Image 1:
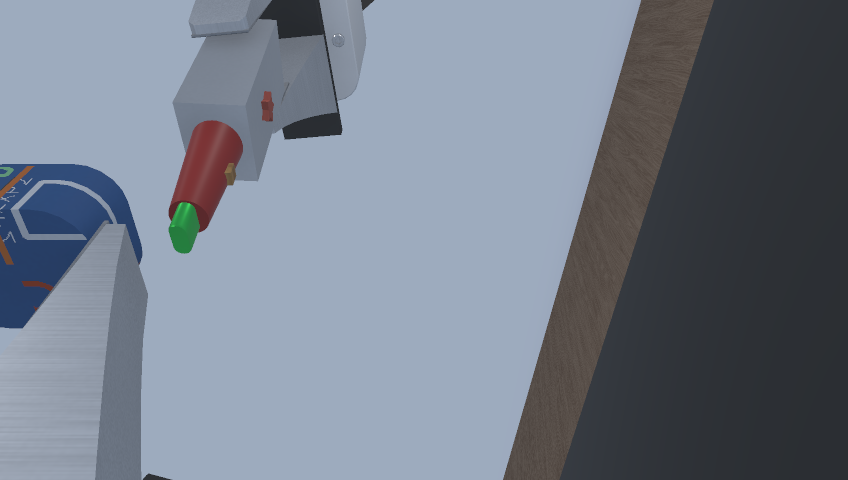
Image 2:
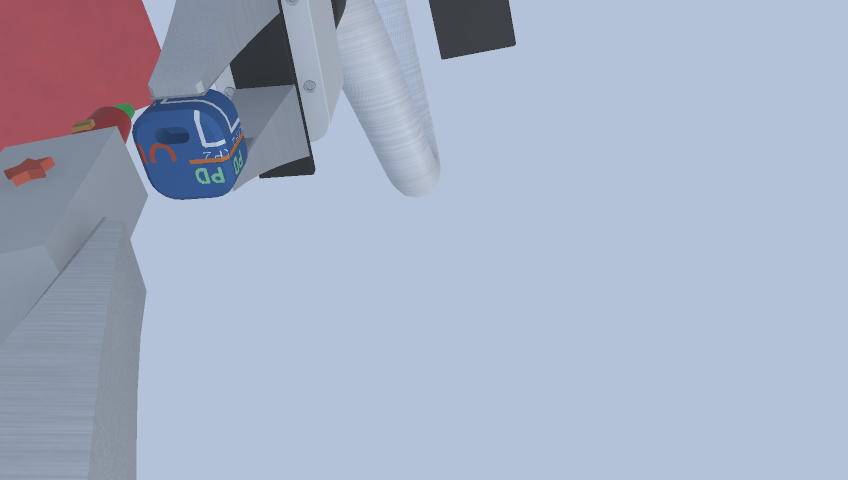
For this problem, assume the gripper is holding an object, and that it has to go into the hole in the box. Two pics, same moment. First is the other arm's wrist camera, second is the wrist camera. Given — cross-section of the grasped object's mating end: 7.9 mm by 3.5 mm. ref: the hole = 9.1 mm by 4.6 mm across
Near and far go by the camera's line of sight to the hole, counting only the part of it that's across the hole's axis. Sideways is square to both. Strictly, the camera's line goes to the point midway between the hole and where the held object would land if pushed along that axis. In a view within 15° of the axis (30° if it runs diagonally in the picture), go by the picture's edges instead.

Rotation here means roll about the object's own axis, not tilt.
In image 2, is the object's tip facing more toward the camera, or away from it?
Away
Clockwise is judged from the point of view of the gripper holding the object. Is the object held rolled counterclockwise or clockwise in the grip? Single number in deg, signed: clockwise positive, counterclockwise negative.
-8.3
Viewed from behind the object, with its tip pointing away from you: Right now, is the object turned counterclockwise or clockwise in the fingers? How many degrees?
Counterclockwise, 8.3°
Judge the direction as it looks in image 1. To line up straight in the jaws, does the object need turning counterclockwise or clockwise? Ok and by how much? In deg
Counterclockwise, 8.3°
